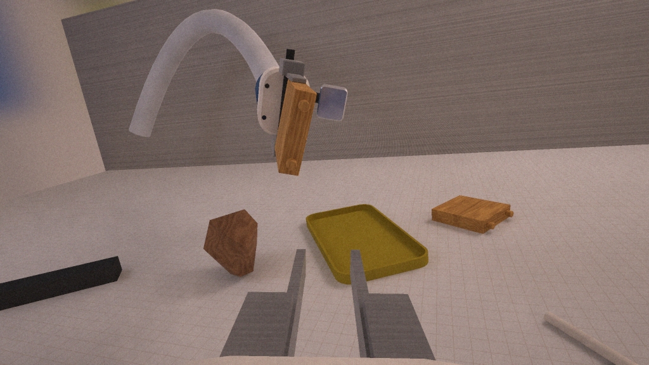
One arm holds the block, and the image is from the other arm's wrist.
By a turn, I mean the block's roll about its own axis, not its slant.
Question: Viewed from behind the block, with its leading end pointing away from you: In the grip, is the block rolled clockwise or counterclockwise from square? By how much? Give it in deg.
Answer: 5° counterclockwise

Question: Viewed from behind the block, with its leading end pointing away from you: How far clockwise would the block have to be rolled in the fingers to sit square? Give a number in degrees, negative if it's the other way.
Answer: 5
